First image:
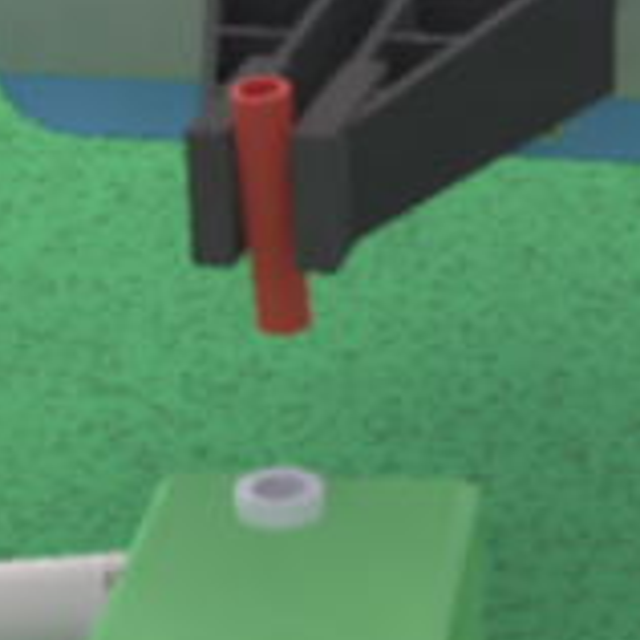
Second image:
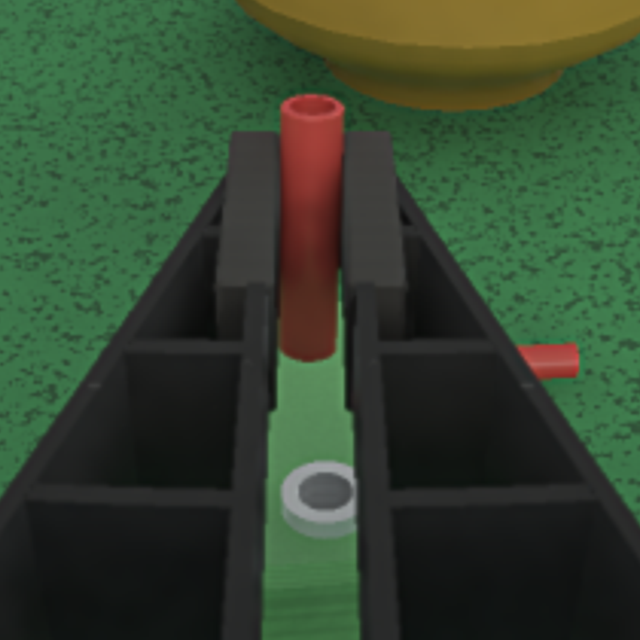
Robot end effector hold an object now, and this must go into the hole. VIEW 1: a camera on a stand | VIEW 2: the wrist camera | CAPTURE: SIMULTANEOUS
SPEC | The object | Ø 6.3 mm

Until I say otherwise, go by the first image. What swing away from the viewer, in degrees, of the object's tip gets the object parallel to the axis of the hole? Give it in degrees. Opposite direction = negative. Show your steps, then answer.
If it were straight, the object would be seen about 67° from end-on
It's seen about 61° from end-on
Its rear end leans 67 - 61 = 6° toward the viewer, so its tip points away from the viewer
Answer: -6

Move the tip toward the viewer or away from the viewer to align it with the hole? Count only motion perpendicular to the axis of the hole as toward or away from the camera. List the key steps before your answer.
The first image: tip at x=284, y=322, hole at x=279, y=487
The second image: tip at x=308, y=346, hole at x=325, y=491
Let g be the gap along the axis, d the offset away from the first image's camera, and s the offset to the right in the first image
s ≈ 1.5 mm
In the first image it looks 18.2 mm out along the axis: 0.9 g + 0.44 d = 18.2
In the second image it looks 15.8 mm out along the axis: 0.7 g - 0.68 d - 0.21 s = 15.8
Solving: g = 21.2 mm, d = -1.9 mm
Answer: Away

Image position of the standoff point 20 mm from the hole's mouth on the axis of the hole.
x=270, y=326

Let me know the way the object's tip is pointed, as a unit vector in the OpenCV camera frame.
[0.08, 0.85, 0.52]

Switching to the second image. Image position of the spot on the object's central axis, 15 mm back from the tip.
x=310, y=225

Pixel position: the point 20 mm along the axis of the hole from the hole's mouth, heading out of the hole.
x=326, y=362

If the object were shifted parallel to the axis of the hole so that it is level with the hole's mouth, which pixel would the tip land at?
x=308, y=483

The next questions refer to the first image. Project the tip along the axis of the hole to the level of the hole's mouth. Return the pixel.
x=292, y=493

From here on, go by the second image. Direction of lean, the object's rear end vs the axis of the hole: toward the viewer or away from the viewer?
Away
